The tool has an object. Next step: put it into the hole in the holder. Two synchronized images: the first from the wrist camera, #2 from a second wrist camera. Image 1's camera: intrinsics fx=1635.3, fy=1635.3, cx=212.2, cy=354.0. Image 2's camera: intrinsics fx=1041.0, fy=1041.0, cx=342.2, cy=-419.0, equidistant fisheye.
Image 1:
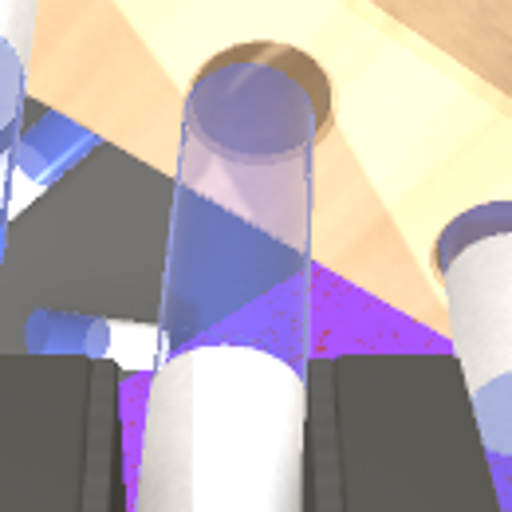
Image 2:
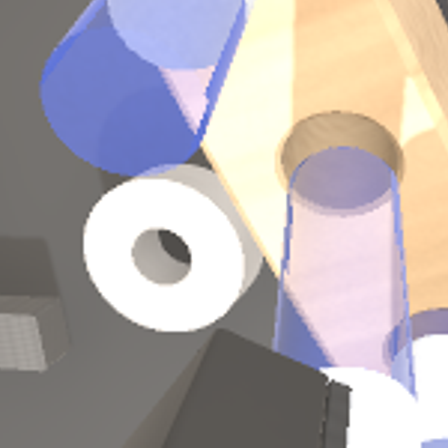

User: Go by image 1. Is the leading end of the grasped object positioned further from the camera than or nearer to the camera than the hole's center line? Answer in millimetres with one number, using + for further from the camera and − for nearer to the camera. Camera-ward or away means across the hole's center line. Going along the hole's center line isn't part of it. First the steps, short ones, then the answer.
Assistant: Image 1: tip at x=249, y=111, hole at x=261, y=104
Image 2: tip at x=343, y=186, hole at x=339, y=165
Let g be the gap along the axis, d the offset away from image 1's camera, and s the offset to the right in image 1
s ≈ -1.0 mm
In image 1 it looks 0.5 mm out along the axis: 0.6 g + 0.8 d = 0.5
In image 2 it looks 2.1 mm out along the axis: 0.53 g - 0.79 d - 0.31 s = 2.1
Solving: g = 2.0 mm, d = -0.9 mm
Answer: -0.9
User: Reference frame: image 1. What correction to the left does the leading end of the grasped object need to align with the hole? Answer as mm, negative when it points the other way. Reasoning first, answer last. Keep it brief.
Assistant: Tip at x=249, y=111, hole at x=261, y=104
Gap along the axis ≈ 2.1 mm
Pushed straight in, it lands at x=248, y=96
Its miss has a component of 12.3 px to the left
Scale that way ≈ 11.84 px/mm
Offset = 12.3 / 11.84 = 1.0 mm
Answer: -1.0
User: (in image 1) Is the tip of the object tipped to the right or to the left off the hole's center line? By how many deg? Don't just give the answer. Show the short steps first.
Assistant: Tip at x=249, y=111
30 mm back along its center line: x=230, y=371
If it were straight, that would be at x=255, y=370
The difference has a component of 25.6 px to the left
At about 14.16 px/mm, that's 25.6 / 14.16 = 1.8 mm
Its tail end leans asin(1.8 / 30) = 3° that way, so its tip points to the right
Answer: Right, 3 deg
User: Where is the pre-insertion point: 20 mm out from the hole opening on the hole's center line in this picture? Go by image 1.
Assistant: x=267, y=264
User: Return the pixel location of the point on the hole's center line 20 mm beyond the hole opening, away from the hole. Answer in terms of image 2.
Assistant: x=324, y=281
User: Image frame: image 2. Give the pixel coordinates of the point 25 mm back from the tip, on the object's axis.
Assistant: x=342, y=349
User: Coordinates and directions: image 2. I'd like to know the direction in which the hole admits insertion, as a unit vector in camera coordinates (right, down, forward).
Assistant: [0.06, 0.01, 1.00]
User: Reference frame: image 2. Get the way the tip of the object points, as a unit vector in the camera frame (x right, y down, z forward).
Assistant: [0.00, -0.01, 1.00]
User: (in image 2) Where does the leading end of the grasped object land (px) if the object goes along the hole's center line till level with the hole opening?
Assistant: x=344, y=175
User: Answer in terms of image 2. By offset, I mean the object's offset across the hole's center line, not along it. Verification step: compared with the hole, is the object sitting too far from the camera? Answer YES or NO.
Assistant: YES
